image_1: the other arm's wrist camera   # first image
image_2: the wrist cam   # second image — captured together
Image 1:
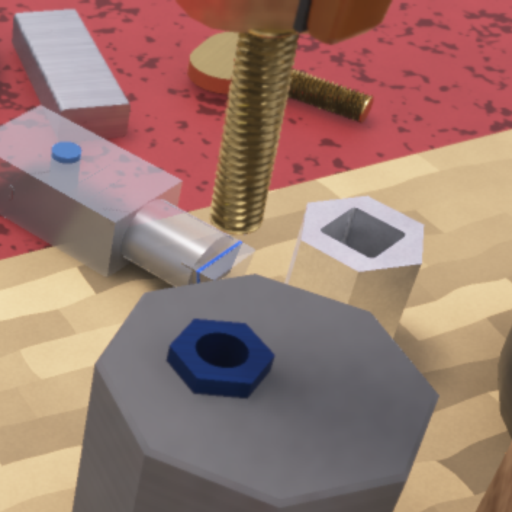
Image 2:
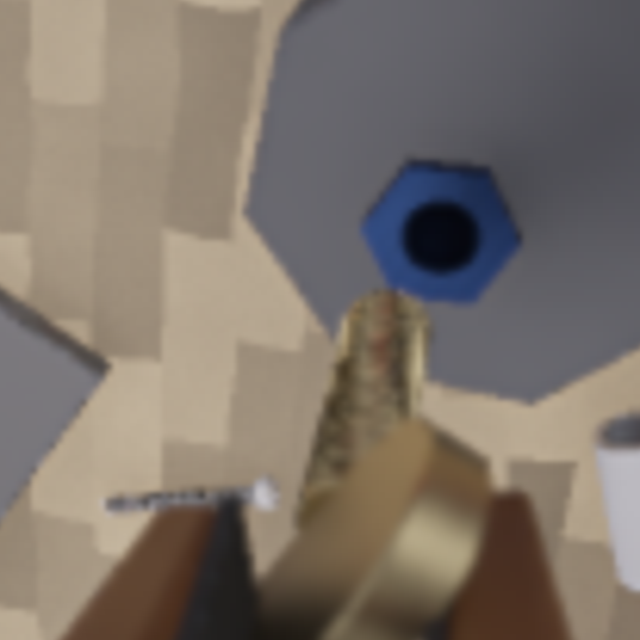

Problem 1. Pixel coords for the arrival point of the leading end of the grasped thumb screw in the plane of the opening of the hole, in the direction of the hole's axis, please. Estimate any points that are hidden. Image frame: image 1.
[207, 336]
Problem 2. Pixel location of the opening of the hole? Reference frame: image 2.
[440, 237]
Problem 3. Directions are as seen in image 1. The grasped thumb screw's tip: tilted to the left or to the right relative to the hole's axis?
Right
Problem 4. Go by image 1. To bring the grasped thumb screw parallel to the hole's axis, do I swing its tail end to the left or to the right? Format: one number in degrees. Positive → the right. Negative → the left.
3
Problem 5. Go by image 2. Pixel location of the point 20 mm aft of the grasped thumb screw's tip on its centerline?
[364, 441]
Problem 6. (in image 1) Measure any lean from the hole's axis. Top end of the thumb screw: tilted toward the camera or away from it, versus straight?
Toward
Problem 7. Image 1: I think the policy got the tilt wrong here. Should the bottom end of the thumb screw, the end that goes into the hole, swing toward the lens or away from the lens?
toward
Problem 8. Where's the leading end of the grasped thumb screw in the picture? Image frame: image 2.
[388, 326]
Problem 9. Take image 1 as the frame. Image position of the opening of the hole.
[222, 350]
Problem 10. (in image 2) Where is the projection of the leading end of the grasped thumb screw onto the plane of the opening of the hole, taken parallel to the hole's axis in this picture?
[404, 237]
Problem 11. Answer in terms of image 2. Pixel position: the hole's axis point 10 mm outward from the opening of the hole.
[436, 273]
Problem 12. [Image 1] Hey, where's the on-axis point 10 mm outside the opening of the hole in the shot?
[234, 301]
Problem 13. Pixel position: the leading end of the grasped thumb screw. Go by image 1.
[235, 220]
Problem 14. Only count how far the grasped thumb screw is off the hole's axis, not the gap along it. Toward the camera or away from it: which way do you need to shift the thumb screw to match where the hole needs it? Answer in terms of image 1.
Toward
